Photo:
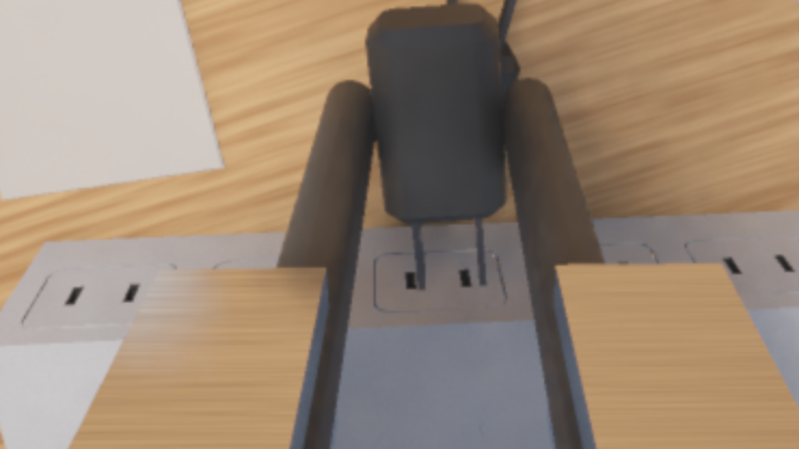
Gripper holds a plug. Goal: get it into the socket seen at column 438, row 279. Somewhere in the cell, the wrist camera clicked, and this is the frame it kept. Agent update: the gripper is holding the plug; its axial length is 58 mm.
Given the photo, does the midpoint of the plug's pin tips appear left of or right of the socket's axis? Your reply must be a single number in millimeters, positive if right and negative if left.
3.1
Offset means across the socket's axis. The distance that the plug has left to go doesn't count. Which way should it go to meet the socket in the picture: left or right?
Left
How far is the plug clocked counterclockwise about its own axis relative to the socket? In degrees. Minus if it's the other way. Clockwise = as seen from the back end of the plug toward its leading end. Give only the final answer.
-3
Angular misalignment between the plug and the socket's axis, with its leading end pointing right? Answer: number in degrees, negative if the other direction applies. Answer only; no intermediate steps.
4
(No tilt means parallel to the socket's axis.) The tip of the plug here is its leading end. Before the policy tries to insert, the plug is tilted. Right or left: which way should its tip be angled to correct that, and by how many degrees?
Left, 4 degrees
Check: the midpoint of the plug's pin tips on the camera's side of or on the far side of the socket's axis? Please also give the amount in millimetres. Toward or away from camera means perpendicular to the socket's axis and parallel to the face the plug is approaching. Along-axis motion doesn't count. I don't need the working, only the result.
camera's side, 16.3 mm
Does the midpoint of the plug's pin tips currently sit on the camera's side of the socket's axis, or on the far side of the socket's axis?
camera's side
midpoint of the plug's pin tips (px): (452, 280)
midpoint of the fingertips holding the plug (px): (439, 115)
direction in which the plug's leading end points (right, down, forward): [0.07, 0.90, 0.42]
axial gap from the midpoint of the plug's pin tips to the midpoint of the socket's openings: 10.7 mm
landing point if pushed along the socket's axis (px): (452, 322)
